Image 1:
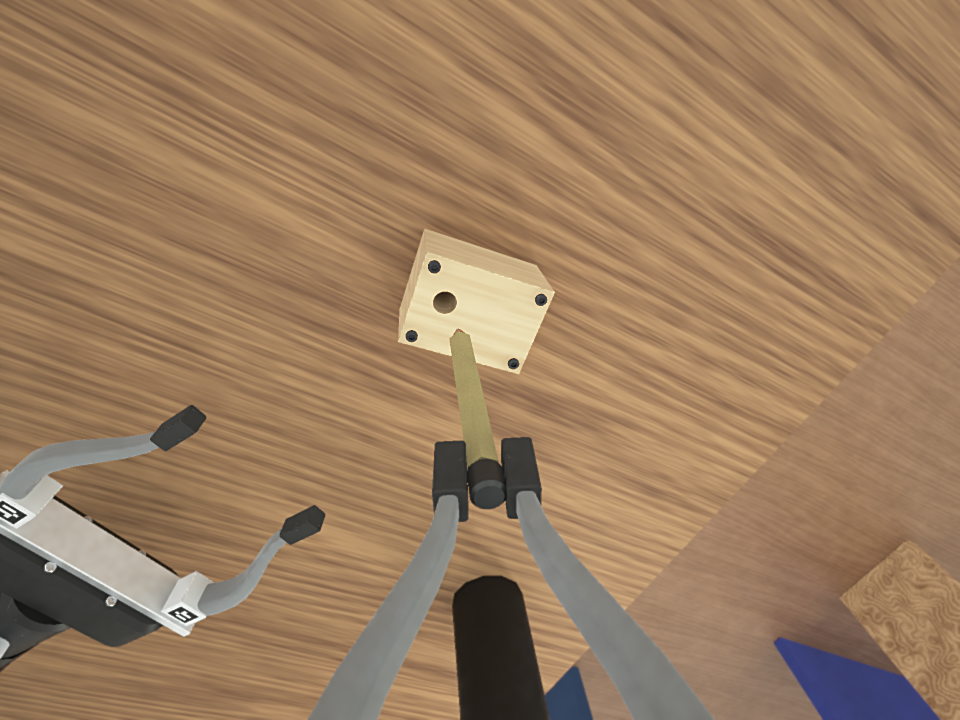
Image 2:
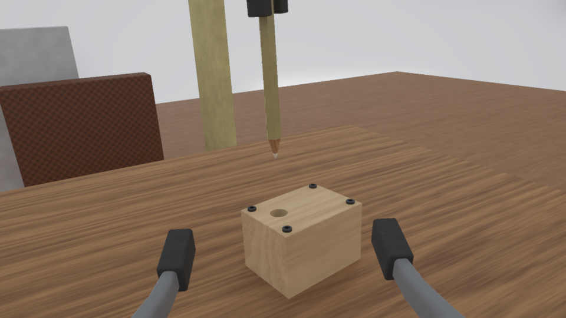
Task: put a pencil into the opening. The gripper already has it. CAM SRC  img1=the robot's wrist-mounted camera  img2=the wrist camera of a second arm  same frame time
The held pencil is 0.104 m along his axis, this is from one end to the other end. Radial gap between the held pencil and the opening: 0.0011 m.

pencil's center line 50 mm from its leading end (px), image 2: [270, 78]
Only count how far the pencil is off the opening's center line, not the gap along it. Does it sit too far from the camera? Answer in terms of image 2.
Yes.
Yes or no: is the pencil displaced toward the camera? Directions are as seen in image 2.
No
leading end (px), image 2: [275, 157]
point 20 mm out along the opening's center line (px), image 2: [277, 184]
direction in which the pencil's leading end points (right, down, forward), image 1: [-0.11, -0.46, 0.88]
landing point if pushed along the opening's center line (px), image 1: [452, 297]
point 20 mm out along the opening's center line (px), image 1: [447, 319]
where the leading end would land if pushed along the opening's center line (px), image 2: [278, 209]
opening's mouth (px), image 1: [444, 302]
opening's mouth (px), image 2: [278, 212]
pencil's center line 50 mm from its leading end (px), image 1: [469, 387]
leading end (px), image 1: [458, 328]
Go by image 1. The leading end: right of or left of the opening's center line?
right
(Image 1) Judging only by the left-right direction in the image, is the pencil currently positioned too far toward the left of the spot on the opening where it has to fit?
No
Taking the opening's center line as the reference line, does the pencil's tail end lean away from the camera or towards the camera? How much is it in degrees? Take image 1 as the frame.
towards, 0.6 degrees
